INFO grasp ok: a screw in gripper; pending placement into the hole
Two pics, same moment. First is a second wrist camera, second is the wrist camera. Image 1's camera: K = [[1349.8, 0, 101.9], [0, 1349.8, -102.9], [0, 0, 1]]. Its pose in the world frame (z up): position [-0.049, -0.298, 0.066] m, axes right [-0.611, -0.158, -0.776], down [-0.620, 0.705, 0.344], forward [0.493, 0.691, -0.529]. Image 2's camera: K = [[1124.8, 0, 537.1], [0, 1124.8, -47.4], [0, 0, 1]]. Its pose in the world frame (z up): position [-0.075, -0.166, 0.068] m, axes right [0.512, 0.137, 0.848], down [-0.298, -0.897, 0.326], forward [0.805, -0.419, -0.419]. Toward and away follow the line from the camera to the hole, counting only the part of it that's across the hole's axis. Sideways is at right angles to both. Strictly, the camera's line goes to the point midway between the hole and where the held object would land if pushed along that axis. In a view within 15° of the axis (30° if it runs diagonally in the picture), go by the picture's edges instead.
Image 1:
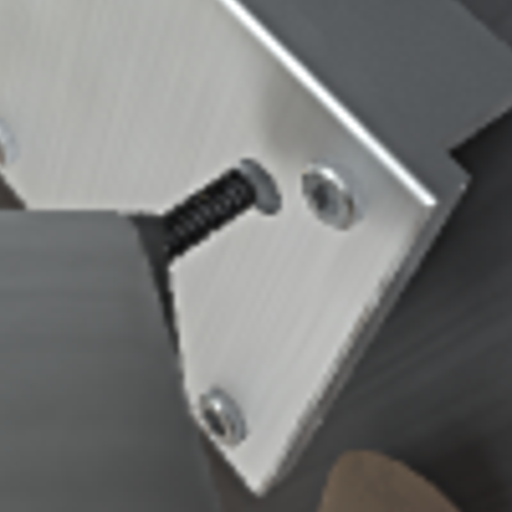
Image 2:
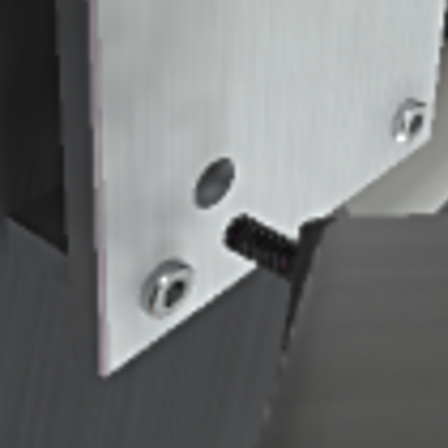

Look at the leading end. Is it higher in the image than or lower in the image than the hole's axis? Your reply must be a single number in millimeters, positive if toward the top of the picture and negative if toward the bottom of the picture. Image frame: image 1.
1
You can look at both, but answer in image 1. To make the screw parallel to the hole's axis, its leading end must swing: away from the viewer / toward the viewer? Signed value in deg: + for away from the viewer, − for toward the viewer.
3
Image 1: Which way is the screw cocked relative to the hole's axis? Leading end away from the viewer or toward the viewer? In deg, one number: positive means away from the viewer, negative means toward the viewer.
-3
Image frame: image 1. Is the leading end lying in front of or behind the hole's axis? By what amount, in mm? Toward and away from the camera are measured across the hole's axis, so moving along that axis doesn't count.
In front, 3 mm
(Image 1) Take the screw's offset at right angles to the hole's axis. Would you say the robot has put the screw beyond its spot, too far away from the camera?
No
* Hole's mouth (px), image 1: [258, 187]
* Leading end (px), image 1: [243, 186]
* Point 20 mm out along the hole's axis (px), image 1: [22, 338]
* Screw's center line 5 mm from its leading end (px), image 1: [187, 225]
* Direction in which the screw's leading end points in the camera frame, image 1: [0.78, -0.39, 0.49]
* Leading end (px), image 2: [235, 230]
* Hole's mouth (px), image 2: [214, 183]
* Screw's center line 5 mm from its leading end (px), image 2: [283, 256]
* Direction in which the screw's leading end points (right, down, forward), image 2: [-0.85, -0.28, 0.45]
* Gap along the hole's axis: 3 mm
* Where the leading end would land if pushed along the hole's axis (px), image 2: [210, 215]
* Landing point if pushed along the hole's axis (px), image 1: [273, 167]
